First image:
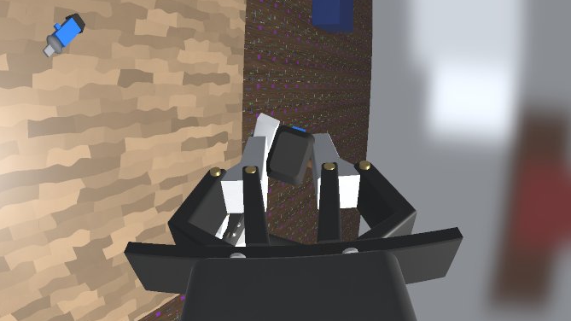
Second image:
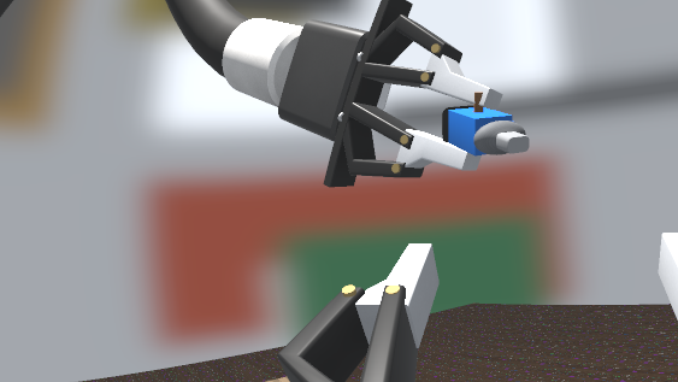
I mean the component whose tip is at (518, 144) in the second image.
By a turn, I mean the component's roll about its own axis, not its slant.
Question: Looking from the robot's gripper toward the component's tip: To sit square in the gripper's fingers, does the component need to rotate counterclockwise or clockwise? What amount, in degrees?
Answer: counterclockwise, 20.7°
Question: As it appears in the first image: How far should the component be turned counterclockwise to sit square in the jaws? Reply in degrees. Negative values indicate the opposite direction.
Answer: 20.7
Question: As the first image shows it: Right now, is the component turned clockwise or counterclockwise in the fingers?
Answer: clockwise
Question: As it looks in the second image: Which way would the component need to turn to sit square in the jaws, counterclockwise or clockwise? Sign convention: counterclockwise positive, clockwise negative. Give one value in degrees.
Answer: -20.7
